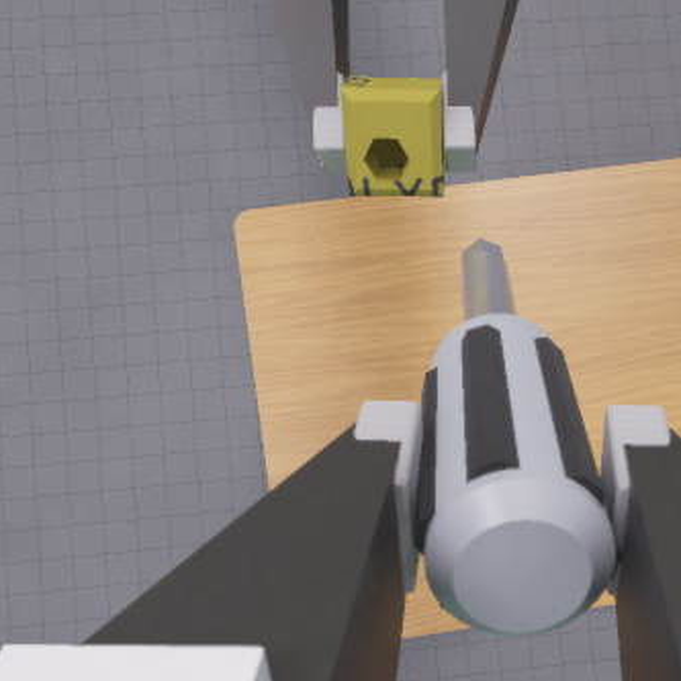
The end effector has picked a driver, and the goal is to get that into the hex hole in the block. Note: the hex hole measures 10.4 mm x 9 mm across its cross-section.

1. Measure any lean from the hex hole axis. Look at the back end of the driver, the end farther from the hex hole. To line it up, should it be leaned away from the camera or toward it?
Away
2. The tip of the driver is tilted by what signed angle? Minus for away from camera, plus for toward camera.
-3°
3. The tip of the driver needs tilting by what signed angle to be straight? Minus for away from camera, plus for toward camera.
+3°
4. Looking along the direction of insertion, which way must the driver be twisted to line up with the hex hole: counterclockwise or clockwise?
counterclockwise
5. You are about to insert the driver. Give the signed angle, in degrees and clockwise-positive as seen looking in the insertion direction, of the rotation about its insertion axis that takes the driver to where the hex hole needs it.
-21°
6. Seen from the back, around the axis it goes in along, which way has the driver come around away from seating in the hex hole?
Clockwise
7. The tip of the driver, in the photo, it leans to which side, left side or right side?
left
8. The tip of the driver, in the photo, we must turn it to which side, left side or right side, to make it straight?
right
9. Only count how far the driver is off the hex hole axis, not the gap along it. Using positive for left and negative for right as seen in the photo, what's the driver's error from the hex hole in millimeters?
-23.8 mm
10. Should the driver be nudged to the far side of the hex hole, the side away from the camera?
No
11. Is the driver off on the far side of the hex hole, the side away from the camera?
Yes
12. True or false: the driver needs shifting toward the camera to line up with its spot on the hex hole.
True
